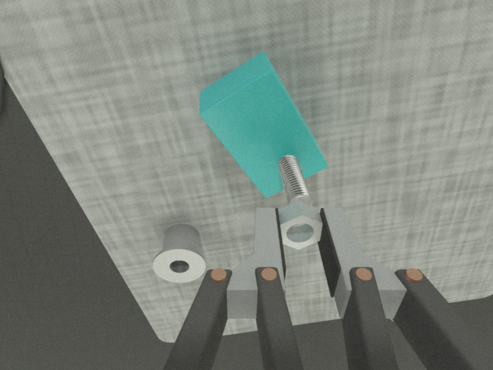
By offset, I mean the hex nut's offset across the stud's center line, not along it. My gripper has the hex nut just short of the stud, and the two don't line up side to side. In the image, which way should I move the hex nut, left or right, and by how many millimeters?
Right, 3.1 mm
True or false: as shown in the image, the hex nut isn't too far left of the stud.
False
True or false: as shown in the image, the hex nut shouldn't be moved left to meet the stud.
True
